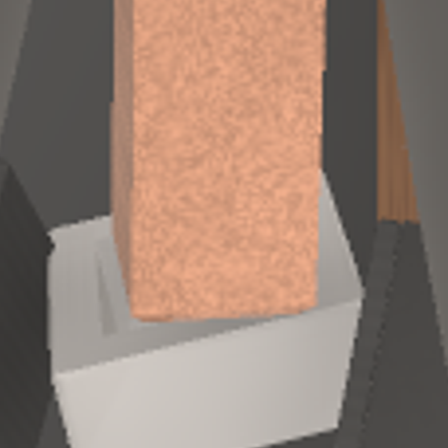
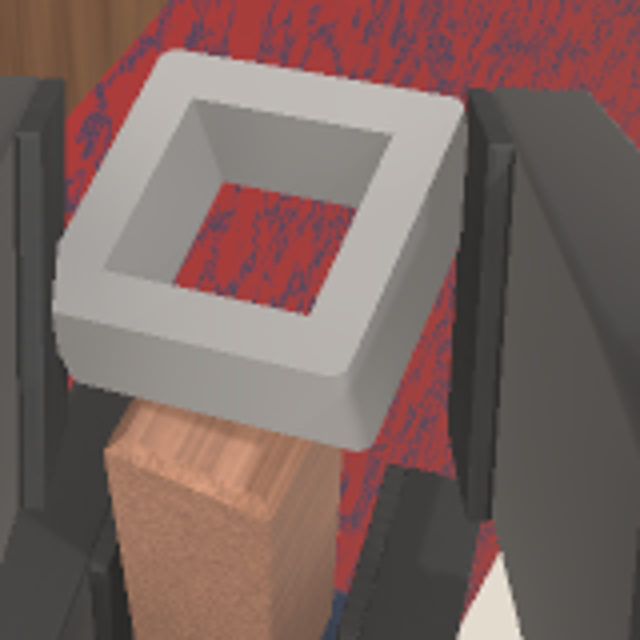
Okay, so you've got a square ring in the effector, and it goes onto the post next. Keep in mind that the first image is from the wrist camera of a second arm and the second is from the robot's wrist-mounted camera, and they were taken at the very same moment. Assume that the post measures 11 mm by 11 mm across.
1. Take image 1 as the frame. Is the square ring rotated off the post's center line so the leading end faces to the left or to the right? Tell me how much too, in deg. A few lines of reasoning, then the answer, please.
Leading end at (195, 262)
10 mm back along its center line: (227, 393)
If it were straight, that would be at (193, 399)
The difference has a component of 34.5 px to the right
At about 15.01 px/mm, that's 34.5 / 15.01 = 2.3 mm
Its rear end leans asin(2.3 / 10) = 13° that way, so its leading end points to the left
So: 13 degrees left
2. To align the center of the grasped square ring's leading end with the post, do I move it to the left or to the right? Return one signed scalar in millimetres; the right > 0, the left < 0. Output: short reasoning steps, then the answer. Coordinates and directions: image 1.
Leading end at (195, 262), post at (210, 282)
Gap along the axis ≈ 2.5 mm
Pushed straight on, it lands at (195, 227)
Its miss has a component of 15.5 px to the left
Scale that way ≈ 15.8 px/mm
Offset = 15.5 / 15.8 = 1.0 mm
So: 1.0
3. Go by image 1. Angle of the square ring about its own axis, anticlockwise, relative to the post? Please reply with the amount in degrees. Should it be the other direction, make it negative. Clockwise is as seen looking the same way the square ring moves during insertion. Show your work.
Across its leading end, its midline runs from (47, 298) to (342, 225)
Matched to the post, that would run from (47, 302) to (340, 222)
So it's rolled about 3° anticlockwise
So: 3
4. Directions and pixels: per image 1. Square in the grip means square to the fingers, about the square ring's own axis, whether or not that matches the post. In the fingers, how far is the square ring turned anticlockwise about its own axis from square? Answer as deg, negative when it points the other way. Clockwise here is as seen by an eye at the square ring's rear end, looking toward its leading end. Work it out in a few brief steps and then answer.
Across its leading end, its midline runs from (47, 298) to (342, 225)
Square in the fingers, that would run from (56, 269) to (340, 254)
So it's rolled about 22° clockwise
So: -22
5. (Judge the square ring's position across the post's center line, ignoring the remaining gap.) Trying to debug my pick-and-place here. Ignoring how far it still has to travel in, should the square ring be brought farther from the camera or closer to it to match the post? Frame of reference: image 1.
Closer
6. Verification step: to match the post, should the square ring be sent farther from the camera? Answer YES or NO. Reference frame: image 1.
NO
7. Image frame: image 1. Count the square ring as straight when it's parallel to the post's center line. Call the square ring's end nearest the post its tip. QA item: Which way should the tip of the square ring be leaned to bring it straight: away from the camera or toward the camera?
The tip should be leaned 2° away from the camera.
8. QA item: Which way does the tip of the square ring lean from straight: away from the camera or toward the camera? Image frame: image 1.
The tip leans 2° toward the camera.
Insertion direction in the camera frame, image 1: [0.02, -0.97, -0.24]
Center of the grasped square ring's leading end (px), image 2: (277, 283)
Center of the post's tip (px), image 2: (226, 404)
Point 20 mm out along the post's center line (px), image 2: (217, 226)
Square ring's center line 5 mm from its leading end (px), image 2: (259, 234)
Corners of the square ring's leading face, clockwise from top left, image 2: (197, 131), (486, 186), (370, 457), (66, 382)
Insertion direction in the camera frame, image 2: [0.01, 0.48, 0.88]
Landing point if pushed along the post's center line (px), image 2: (277, 304)
